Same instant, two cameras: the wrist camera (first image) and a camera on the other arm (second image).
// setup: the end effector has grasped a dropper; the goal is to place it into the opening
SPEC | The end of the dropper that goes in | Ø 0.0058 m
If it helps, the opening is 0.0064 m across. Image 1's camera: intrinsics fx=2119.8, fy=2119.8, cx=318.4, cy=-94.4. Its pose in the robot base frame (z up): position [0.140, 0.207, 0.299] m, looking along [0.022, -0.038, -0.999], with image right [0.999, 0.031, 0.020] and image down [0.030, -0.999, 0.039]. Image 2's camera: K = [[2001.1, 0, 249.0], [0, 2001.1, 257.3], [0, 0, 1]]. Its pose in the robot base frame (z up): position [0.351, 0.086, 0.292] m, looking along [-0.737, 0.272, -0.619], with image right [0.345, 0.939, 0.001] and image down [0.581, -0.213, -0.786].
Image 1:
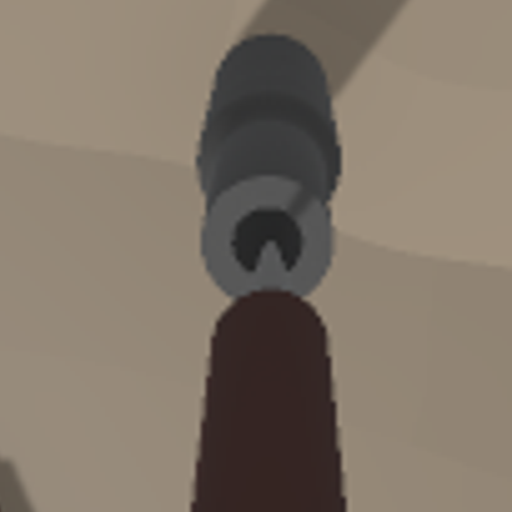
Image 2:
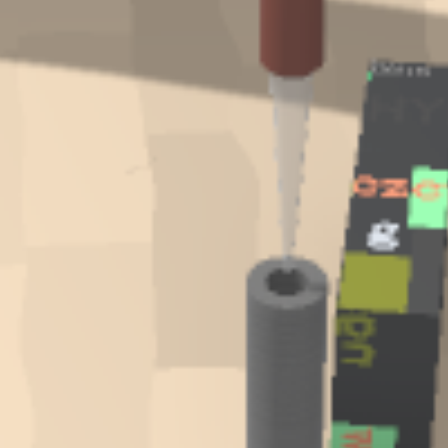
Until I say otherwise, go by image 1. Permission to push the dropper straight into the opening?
Yes. It's lined up and straight, so push it straight in.
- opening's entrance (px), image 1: (267, 242)
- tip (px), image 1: (270, 248)
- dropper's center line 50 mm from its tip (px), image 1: (269, 399)
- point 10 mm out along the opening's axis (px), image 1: (267, 265)
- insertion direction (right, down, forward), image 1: [-0.02, -0.04, 1.00]
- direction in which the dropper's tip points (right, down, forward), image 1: [-0.02, -0.04, 1.00]
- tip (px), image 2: (288, 270)
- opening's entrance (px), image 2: (287, 281)
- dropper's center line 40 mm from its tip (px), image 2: (292, 34)
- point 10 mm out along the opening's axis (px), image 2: (288, 227)
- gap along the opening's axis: 2 mm
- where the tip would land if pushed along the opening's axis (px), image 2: (287, 283)
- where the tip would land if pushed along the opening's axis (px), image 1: (270, 242)
